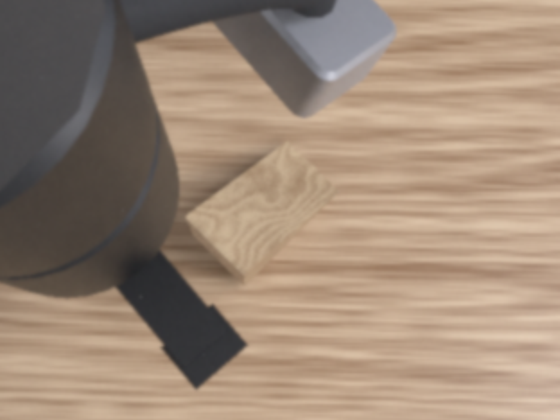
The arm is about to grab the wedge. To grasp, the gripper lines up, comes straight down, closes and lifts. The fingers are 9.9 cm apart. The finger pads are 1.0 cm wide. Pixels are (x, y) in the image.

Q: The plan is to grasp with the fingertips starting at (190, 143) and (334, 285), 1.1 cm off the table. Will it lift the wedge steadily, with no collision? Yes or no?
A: Yes
